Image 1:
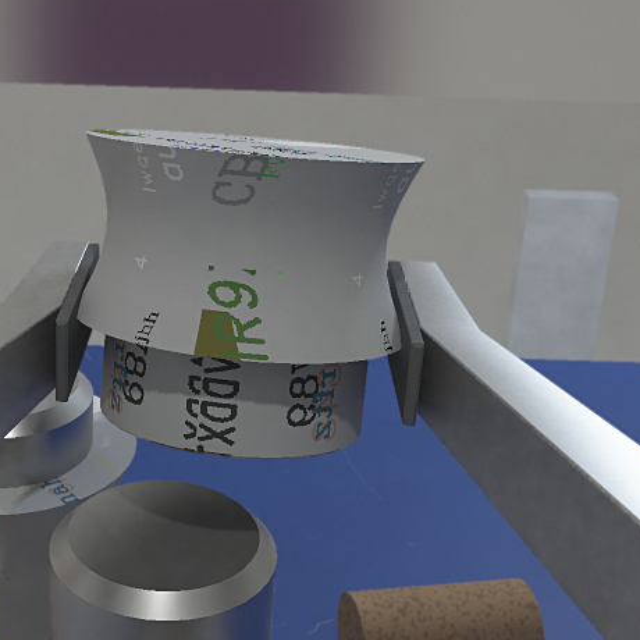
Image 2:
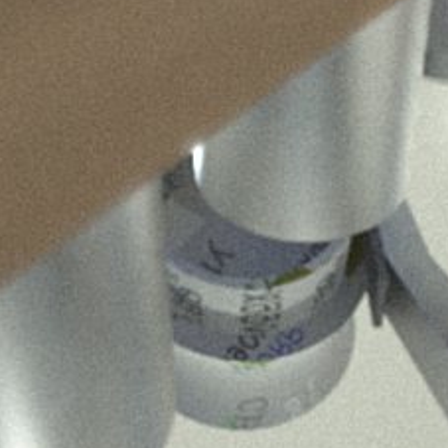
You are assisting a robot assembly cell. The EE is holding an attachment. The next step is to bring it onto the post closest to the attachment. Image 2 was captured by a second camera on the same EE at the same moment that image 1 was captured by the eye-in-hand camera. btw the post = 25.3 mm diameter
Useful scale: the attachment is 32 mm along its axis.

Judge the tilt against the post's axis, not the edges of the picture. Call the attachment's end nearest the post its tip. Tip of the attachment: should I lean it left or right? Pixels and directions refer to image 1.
Right.
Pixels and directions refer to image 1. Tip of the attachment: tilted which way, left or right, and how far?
2.2° to the left
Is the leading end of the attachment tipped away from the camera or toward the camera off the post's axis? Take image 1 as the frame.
toward
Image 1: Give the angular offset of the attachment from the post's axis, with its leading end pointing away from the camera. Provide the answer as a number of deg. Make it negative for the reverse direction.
-11.6
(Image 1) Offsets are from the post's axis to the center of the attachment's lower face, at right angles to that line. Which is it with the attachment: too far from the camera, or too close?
Too far from the camera, 9.6 mm.
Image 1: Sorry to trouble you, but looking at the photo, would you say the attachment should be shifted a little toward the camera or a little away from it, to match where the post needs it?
toward
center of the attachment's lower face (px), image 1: (229, 416)
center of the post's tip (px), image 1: (163, 531)
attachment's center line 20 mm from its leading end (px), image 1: (244, 245)
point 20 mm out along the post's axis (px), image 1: (169, 367)
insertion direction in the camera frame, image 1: [-0.03, 0.95, 0.32]
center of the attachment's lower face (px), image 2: (246, 195)
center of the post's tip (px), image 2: (300, 183)
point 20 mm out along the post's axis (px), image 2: (295, 302)
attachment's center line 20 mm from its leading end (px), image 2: (242, 279)
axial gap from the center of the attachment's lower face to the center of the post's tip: 9.5 mm
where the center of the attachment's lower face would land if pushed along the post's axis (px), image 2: (246, 138)
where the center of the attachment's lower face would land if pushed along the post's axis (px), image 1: (225, 488)
